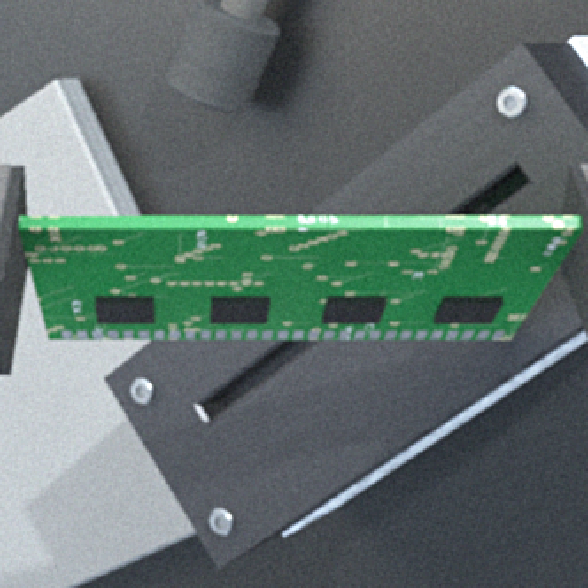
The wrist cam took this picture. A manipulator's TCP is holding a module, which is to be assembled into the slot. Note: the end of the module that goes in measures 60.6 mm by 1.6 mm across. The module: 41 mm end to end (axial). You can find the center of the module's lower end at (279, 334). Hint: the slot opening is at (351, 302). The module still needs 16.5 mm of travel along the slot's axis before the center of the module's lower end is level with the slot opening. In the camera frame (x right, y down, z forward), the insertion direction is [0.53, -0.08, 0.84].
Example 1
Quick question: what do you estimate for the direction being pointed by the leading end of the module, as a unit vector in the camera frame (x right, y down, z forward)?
[0.00, 0.39, 0.92]
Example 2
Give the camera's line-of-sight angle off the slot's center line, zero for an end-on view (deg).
27
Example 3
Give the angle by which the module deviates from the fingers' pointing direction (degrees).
52
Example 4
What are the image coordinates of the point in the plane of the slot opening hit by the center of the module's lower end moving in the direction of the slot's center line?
(335, 315)
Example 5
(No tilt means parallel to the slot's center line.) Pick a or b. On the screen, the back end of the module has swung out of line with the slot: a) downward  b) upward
b
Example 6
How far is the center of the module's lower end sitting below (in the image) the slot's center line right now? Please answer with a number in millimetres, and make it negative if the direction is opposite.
+1.1
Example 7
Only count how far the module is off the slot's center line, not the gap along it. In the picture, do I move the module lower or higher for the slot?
Move it higher in the picture.
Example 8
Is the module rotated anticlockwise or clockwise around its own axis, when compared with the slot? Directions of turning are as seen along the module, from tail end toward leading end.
Clockwise
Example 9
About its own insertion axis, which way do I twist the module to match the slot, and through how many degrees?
Counterclockwise, through 30 degrees.
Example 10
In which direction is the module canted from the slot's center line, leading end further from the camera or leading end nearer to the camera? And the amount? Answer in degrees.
39° further
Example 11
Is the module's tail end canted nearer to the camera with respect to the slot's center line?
Yes
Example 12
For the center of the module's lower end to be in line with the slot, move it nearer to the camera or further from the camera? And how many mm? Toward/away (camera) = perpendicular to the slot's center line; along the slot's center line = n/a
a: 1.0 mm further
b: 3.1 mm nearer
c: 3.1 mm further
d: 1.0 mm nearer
b
